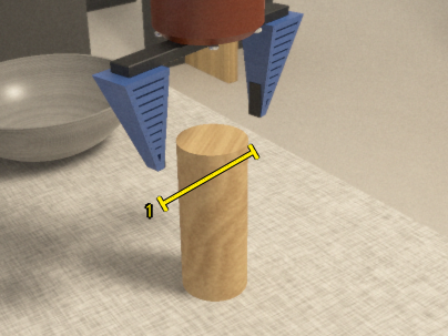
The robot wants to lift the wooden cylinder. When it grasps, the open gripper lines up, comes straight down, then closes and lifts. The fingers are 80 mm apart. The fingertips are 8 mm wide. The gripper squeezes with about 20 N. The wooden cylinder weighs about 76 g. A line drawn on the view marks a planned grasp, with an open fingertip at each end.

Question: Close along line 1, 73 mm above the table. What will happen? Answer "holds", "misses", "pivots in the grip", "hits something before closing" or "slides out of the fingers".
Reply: holds
